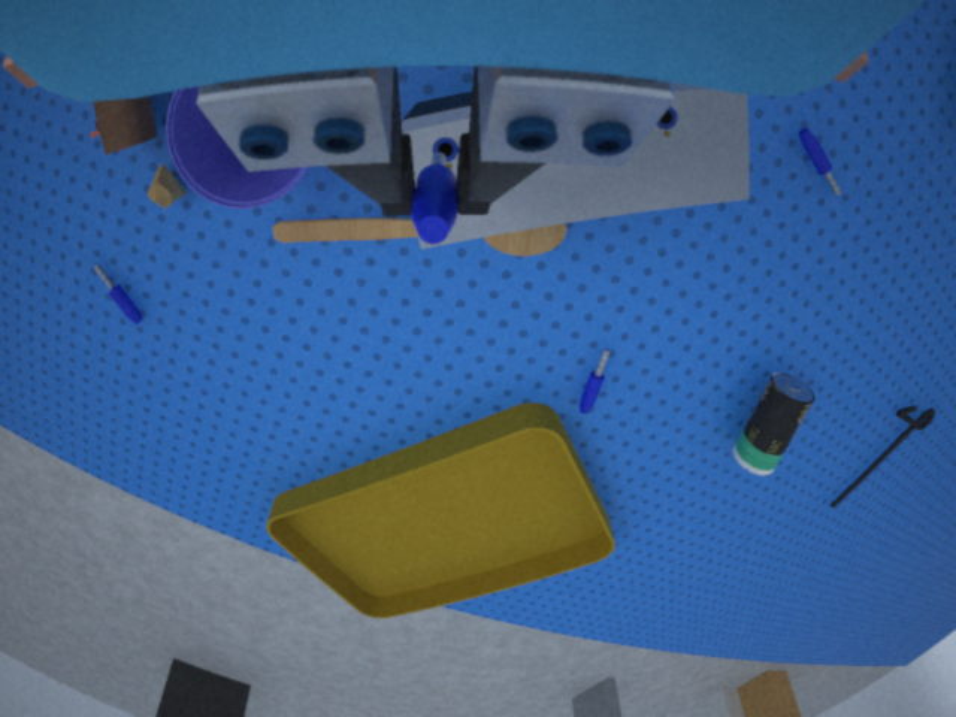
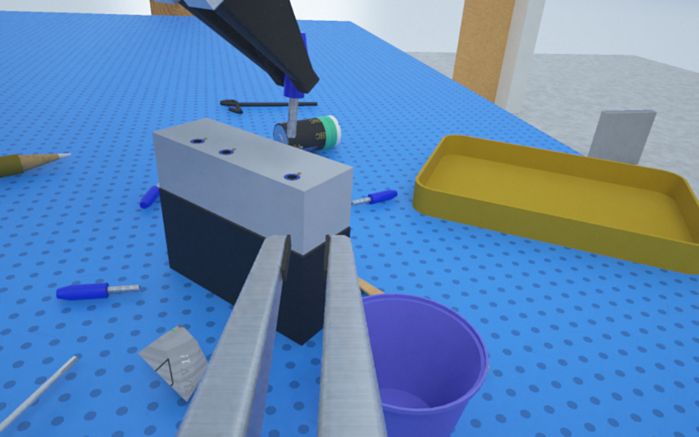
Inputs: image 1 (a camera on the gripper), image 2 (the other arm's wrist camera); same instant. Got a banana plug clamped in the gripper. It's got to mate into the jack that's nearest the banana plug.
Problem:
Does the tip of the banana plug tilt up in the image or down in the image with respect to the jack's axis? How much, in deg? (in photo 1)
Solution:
5.6° up
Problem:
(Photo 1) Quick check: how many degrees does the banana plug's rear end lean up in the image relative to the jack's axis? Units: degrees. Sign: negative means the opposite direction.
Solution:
-5.6
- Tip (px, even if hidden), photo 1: (438, 158)
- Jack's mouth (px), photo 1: (445, 149)
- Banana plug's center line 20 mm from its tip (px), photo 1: (436, 185)
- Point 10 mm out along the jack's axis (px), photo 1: (444, 156)
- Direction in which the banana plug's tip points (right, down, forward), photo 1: [-0.04, -0.64, 0.77]
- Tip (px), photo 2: (291, 137)
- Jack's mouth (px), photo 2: (292, 177)
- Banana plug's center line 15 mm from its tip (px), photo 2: (293, 103)
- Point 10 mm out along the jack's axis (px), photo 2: (292, 157)
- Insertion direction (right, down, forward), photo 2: [-0.06, 0.87, 0.48]
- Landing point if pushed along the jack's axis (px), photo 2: (291, 178)
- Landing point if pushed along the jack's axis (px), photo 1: (441, 145)
